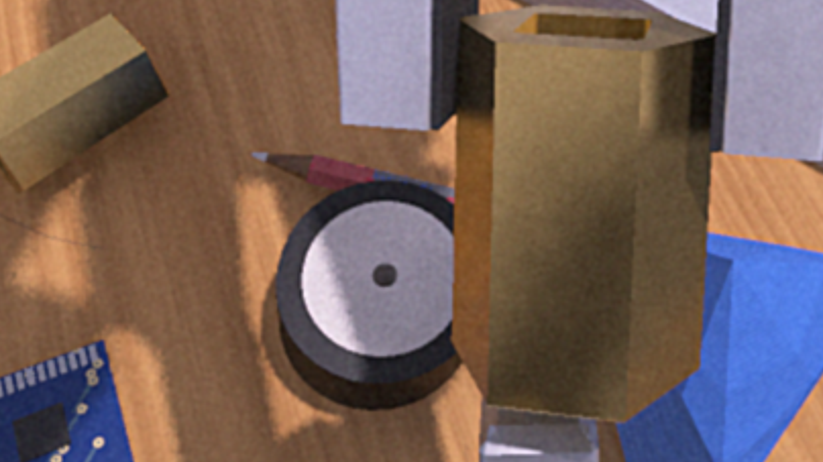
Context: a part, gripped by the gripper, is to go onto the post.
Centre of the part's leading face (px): [573, 357]
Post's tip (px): [537, 400]
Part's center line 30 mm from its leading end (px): [583, 89]
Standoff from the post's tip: 5.3 mm
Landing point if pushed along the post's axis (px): [572, 400]
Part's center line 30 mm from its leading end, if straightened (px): [575, 93]

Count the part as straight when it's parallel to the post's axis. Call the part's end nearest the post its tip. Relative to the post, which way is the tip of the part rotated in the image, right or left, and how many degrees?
Left, 2 degrees

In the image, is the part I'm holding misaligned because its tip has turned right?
No

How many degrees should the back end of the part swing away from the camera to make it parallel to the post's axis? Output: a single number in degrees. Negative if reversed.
-3

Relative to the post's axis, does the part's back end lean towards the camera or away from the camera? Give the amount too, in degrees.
Away, 3°

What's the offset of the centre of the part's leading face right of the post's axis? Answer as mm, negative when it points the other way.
3.9

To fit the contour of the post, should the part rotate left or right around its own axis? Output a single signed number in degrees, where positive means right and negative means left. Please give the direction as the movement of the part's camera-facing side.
11

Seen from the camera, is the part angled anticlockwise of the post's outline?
No
